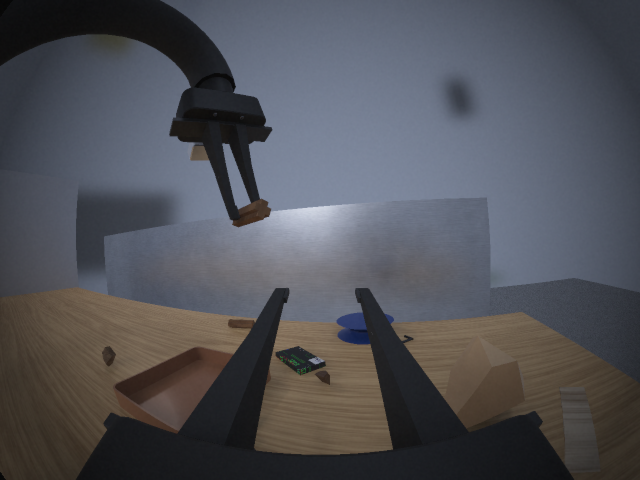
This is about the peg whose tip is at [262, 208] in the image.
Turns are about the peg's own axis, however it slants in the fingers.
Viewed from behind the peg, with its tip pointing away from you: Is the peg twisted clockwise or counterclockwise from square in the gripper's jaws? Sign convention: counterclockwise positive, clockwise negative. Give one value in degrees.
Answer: 26
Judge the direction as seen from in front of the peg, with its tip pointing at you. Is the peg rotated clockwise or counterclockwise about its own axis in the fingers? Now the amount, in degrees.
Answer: Clockwise, 26°
